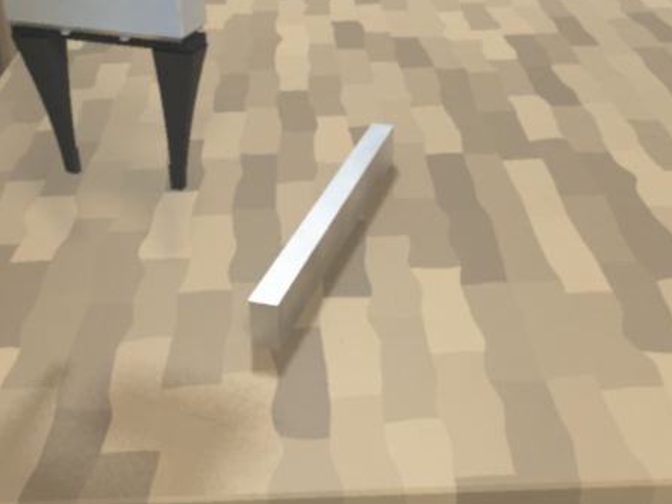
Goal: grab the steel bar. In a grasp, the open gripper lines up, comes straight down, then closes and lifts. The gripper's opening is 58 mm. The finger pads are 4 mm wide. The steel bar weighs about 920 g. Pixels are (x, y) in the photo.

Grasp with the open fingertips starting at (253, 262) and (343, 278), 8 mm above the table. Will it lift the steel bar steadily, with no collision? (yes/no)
no
